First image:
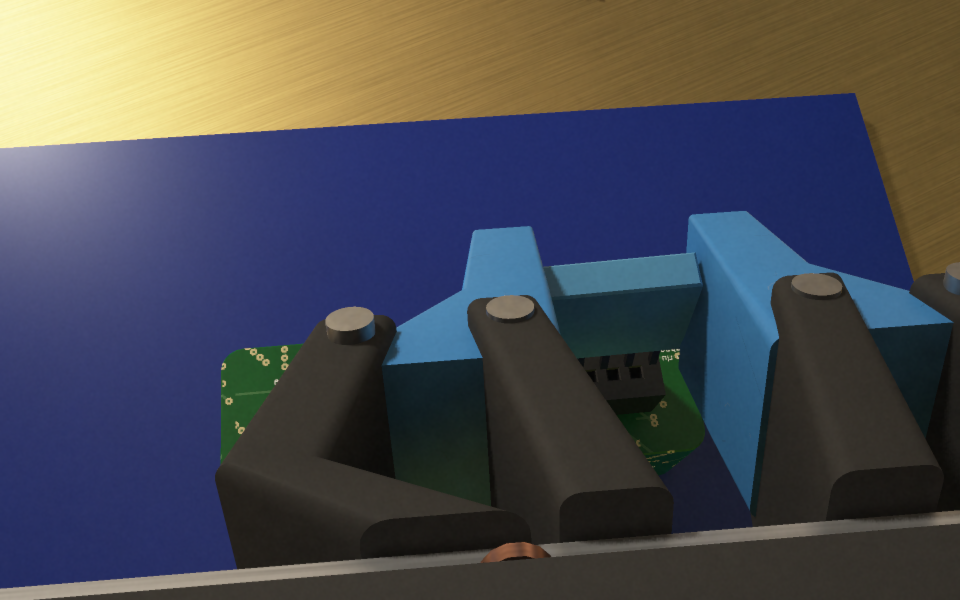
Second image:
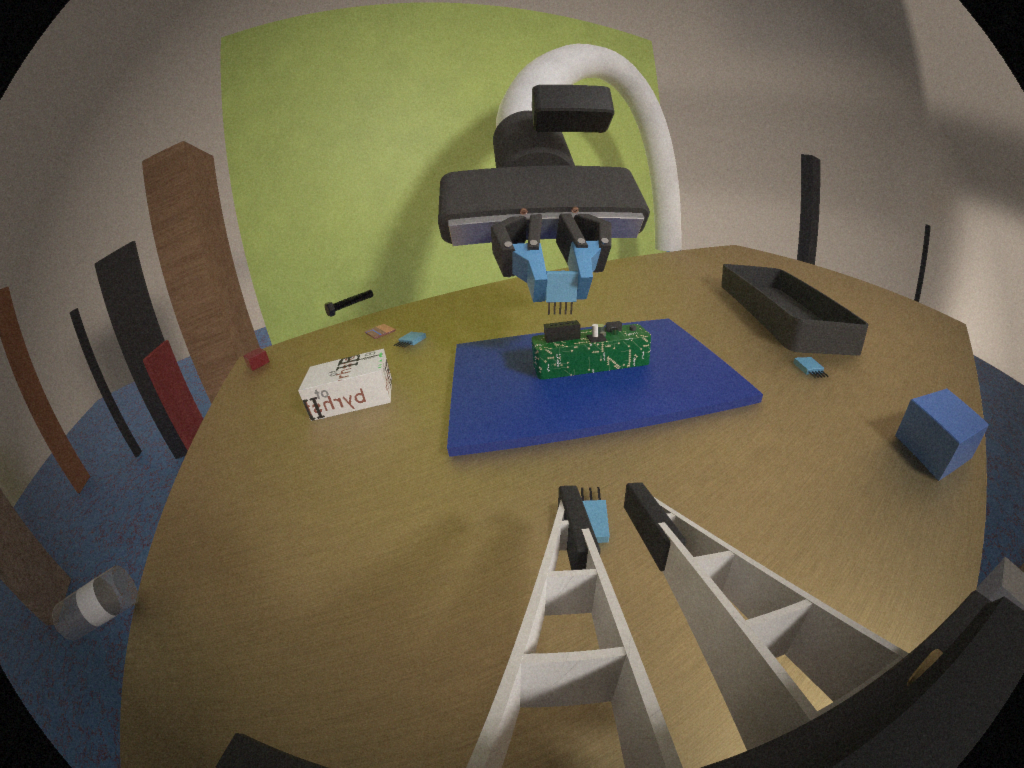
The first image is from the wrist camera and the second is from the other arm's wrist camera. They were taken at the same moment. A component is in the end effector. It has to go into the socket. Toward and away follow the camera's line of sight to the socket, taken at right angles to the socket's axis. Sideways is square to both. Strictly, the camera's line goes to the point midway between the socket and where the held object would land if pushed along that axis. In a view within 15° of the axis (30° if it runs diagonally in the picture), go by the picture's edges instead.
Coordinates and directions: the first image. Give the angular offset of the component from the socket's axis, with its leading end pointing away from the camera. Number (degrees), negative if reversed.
-1.2
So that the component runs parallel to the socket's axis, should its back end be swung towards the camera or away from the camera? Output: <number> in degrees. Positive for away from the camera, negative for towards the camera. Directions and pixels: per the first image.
-1.2
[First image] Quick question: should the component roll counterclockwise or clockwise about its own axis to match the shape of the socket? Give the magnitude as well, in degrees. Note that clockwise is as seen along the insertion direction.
counterclockwise, 1.5°
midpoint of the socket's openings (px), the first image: (590, 376)
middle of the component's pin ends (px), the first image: (603, 365)
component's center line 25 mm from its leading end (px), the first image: (618, 285)
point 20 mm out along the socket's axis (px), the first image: (615, 330)
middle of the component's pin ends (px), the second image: (559, 314)
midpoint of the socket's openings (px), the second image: (561, 324)
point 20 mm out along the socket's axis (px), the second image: (560, 293)
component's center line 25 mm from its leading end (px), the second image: (561, 275)
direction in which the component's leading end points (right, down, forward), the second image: [0.00, 0.83, 0.56]
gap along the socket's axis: 0.006 m
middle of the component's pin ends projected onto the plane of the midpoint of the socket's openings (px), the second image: (560, 323)
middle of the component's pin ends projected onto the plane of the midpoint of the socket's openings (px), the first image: (595, 378)
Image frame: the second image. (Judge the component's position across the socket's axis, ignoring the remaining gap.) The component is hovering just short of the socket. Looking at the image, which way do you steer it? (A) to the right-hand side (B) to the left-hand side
A
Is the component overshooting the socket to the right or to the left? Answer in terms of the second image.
left
